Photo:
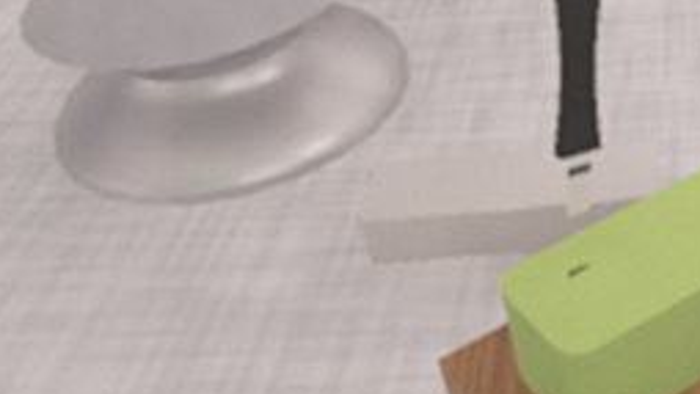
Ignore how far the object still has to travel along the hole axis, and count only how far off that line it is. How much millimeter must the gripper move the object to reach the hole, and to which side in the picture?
1.5 mm to the left
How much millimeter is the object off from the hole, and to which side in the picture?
1.5 mm to the right
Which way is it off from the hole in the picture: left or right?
Right
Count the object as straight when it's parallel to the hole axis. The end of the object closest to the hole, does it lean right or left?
It leans left.
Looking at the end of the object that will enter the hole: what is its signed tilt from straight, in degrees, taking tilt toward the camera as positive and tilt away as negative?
9°
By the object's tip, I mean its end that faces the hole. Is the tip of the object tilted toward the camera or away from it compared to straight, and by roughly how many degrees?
Toward the camera, 9°
